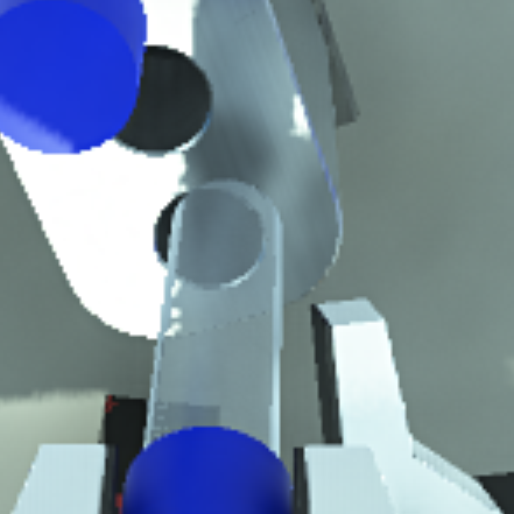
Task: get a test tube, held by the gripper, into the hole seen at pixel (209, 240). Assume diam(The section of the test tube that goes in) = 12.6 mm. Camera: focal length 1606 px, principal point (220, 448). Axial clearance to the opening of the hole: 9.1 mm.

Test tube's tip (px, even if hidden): (226, 225)
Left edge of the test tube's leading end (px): (177, 222)
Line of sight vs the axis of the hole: 29 deg
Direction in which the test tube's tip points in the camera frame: [0.03, -0.58, 0.81]
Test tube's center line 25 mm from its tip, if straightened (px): (222, 341)
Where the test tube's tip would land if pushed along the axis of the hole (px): (228, 189)
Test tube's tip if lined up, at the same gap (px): (207, 277)
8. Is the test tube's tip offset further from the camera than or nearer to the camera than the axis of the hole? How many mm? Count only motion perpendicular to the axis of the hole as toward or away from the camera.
7.0 mm nearer
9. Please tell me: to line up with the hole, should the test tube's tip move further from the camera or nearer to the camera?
Further
